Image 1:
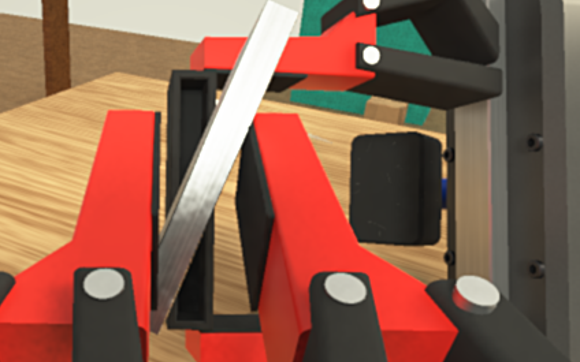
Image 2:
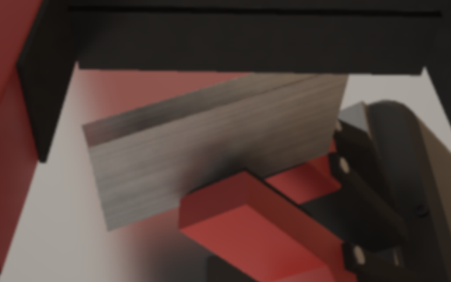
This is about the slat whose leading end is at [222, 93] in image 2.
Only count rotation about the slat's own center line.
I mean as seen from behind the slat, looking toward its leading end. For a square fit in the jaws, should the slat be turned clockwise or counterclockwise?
counterclockwise
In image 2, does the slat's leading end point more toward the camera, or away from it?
toward
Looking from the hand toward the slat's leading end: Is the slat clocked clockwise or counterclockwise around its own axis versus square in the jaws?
clockwise
